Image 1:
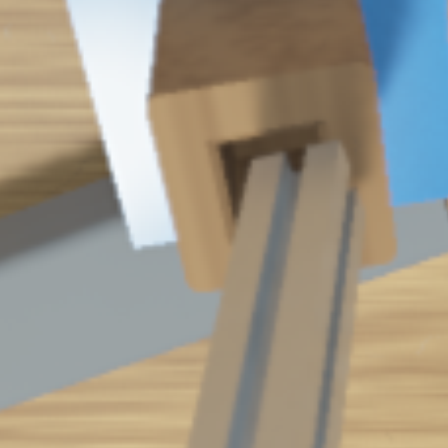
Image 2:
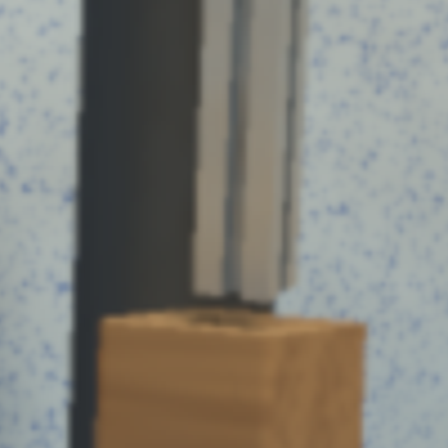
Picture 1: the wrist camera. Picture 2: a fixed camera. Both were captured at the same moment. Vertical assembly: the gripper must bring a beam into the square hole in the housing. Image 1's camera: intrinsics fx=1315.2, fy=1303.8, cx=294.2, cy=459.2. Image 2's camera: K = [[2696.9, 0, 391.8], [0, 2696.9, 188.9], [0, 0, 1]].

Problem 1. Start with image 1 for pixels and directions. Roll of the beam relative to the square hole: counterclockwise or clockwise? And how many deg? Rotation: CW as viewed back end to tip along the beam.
Counterclockwise, 9°

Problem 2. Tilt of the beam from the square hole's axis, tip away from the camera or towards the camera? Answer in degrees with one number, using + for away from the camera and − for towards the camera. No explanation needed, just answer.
-6

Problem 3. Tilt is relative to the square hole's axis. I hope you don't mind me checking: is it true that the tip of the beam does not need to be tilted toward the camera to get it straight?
Yes

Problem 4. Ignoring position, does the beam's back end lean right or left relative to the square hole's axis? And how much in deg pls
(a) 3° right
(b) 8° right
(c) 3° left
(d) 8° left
d

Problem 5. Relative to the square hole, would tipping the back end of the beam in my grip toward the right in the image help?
Yes

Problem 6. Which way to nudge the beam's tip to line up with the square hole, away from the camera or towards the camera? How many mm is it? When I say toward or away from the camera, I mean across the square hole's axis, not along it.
Away, 1.3 mm

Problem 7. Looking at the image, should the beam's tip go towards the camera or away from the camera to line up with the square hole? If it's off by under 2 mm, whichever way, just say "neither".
neither
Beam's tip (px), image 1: (309, 187)
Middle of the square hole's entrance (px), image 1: (276, 184)
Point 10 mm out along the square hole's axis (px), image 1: (278, 227)
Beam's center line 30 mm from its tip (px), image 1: (279, 367)
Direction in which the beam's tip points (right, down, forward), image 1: [0.10, -0.71, 0.69]
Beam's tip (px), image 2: (245, 288)
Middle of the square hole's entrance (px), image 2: (235, 321)
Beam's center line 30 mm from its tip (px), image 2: (255, 53)
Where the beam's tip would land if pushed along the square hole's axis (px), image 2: (244, 319)
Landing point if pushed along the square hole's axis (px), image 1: (308, 171)
